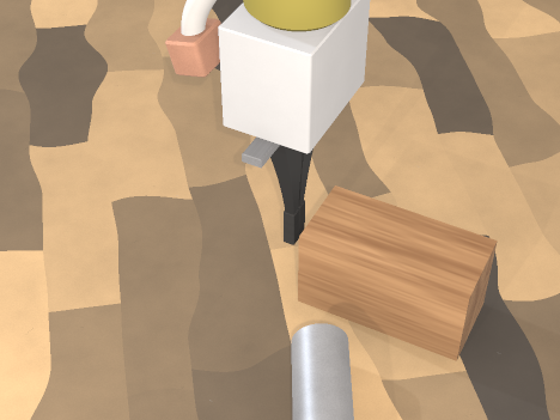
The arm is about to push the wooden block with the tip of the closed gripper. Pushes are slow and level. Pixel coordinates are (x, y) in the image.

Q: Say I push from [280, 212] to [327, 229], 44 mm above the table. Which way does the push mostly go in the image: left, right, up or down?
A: right

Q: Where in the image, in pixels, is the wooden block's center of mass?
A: [394, 271]

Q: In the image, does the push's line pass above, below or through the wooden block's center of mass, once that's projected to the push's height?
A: Through it

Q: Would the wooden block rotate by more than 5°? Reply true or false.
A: false
